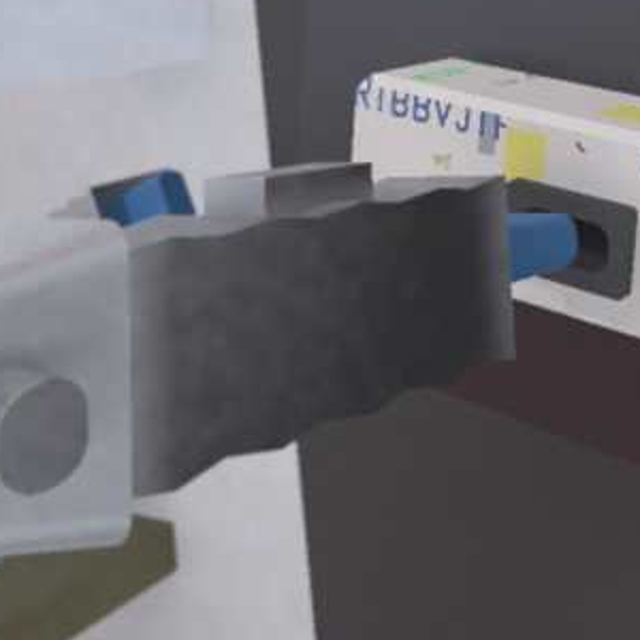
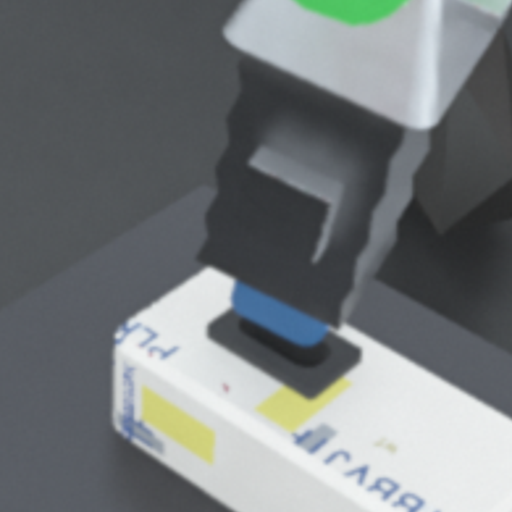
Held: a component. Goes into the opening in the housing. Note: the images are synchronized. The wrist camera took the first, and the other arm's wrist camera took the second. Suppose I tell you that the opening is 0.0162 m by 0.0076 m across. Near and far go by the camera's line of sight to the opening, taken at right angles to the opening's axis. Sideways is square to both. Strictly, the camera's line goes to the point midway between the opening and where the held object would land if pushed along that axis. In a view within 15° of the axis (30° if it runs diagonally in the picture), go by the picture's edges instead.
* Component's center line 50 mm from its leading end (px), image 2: (347, 79)
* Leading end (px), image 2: (278, 314)
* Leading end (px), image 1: (538, 238)
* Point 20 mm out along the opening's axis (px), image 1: (471, 287)
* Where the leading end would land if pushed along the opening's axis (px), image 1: (564, 225)
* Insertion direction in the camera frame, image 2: [-0.06, 0.79, 0.61]
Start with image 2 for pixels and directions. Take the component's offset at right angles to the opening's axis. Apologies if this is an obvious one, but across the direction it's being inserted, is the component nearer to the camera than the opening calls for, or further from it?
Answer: nearer
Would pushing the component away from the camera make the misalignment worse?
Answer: No
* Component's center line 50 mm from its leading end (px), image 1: (157, 338)
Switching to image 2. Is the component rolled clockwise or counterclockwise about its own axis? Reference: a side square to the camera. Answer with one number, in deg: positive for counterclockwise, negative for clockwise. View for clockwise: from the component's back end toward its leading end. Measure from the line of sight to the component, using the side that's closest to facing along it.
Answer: -13.4
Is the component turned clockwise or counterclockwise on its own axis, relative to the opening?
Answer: Counterclockwise
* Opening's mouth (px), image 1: (562, 239)
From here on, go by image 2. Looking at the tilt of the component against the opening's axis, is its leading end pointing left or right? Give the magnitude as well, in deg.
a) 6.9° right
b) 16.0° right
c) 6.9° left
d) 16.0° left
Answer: c
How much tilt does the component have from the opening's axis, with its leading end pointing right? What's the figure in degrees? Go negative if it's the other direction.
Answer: -6.9
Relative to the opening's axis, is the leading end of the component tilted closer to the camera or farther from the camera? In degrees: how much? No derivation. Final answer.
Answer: Farther, 9.4°
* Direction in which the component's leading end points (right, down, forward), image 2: [-0.16, 0.66, 0.73]
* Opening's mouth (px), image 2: (284, 337)
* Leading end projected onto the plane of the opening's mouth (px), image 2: (275, 344)
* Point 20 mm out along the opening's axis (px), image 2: (294, 238)
